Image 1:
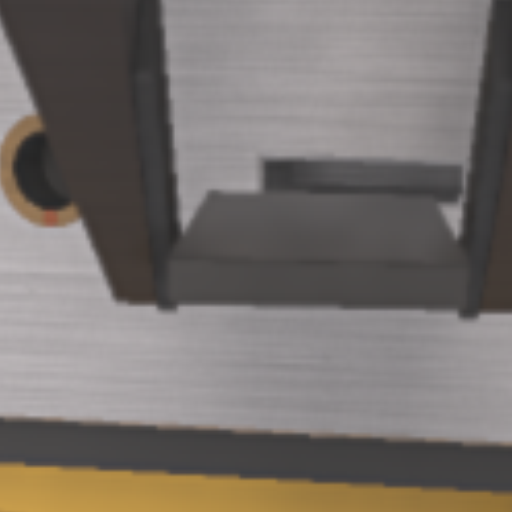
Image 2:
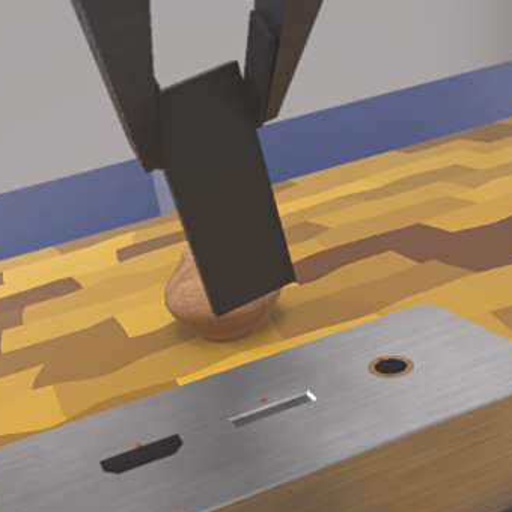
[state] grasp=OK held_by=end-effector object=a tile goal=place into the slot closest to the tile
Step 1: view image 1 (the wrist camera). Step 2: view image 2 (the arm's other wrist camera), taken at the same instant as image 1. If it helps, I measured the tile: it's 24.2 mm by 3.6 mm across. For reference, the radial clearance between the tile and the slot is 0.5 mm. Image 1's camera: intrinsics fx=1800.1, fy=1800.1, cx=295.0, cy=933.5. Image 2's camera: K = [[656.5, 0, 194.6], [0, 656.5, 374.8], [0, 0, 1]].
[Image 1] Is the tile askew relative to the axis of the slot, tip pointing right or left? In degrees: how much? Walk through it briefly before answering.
Tip at (320, 211)
50 mm back along its center line: (319, 272)
If it were straight, that would be at (237, 269)
The difference has a component of 80.8 px right
At about 11.77 px/mm, that's 80.8 / 11.77 = 6.9 mm
Its back end leans asin(6.9 / 50) = 8° that way, so its tip points left
Final answer: 8 degrees left

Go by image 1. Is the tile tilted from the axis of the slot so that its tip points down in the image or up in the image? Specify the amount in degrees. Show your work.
Tip at (320, 211)
50 mm back along its center line: (319, 272)
If it were straight, that would be at (237, 269)
The difference has a component of 3.0 px down in the image
At about 12.62 px/mm, that's 3.0 / 12.62 = 0.2 mm
Its back end leans asin(0.2 / 50) = 0° that way
Final answer: 0 degrees
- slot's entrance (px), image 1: (361, 182)
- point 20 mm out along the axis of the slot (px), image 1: (341, 196)
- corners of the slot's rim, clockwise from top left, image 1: (263, 158), (462, 165), (460, 205), (263, 197)
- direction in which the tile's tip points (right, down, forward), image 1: [0.02, -0.46, 0.89]
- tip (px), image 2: (255, 297)
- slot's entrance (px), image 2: (272, 409)
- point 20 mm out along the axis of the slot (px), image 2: (262, 349)
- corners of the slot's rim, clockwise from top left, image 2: (230, 419), (306, 392), (313, 398), (236, 426)
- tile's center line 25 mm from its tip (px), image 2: (228, 211)
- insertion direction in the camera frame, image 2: [0.19, 0.86, 0.48]
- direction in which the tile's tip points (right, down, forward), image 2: [0.31, 0.81, 0.50]
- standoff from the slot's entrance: 35.9 mm
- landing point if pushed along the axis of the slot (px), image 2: (272, 408)
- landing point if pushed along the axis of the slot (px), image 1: (360, 183)
